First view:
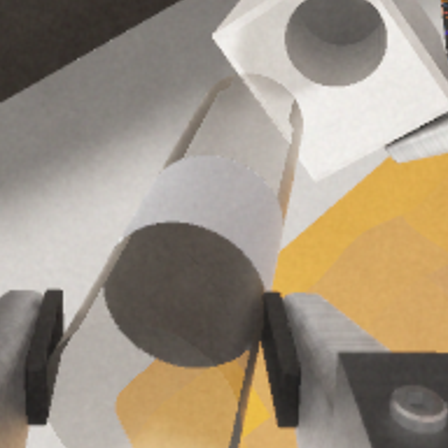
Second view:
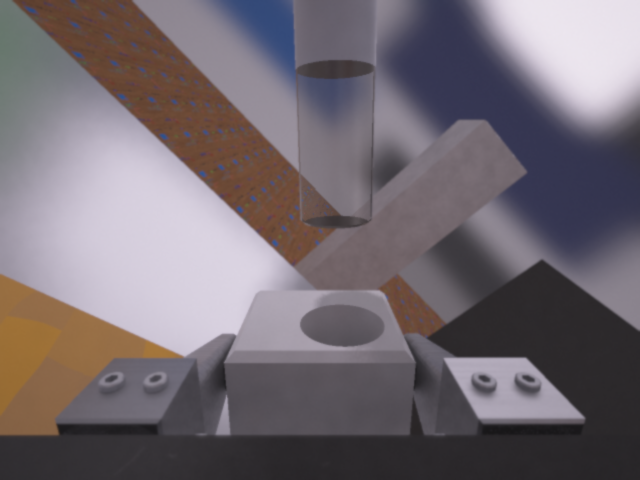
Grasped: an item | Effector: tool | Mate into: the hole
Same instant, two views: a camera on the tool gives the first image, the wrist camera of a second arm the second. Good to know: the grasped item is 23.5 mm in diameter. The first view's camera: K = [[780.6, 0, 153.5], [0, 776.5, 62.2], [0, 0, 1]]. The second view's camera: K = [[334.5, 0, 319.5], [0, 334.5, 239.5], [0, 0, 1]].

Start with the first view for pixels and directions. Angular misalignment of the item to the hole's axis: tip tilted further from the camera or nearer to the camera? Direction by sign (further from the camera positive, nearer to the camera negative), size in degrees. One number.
-0.7

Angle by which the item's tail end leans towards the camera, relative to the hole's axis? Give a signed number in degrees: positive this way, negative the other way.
-0.7

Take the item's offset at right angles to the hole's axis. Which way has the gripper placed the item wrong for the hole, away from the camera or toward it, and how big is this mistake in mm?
Away from the camera, 17.1 mm.

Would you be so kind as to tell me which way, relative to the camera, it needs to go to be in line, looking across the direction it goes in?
Toward the camera

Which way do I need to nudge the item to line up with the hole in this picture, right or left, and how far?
Right, 12.7 mm

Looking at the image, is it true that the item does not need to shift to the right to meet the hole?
No

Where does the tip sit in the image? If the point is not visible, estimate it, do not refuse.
(250, 122)

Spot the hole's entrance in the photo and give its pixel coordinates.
(335, 39)

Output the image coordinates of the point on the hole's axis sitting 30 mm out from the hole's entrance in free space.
(328, 75)

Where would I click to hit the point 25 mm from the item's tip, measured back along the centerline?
(232, 168)

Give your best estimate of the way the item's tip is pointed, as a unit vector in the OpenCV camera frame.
[0.25, -0.29, 0.92]

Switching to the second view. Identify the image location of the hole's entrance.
(342, 323)

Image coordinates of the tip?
(336, 221)

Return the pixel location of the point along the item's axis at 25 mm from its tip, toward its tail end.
(335, 142)

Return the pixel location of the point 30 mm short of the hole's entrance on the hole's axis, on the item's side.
(343, 221)

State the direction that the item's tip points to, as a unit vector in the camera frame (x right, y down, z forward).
[0.02, 0.97, 0.25]

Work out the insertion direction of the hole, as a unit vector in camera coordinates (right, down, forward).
[0.00, 0.97, 0.25]

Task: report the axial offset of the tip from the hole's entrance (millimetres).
25.6

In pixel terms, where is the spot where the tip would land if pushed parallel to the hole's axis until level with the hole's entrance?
(335, 293)

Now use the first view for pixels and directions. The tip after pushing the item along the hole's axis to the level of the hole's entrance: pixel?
(265, 87)

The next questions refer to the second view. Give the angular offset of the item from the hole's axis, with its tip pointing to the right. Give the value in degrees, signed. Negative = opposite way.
1.0

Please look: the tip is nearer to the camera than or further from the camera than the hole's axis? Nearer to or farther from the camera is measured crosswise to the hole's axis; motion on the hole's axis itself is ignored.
further
